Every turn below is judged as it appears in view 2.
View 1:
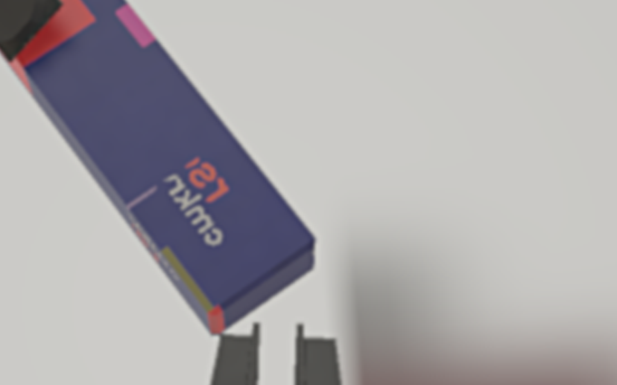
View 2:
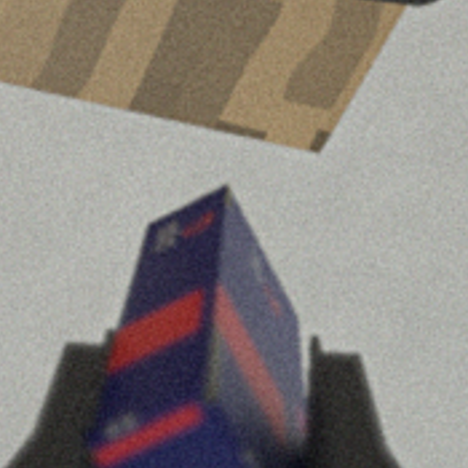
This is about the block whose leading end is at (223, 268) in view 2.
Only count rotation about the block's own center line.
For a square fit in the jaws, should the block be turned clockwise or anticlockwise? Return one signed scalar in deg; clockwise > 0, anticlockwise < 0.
30
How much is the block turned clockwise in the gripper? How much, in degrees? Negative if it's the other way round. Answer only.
-30
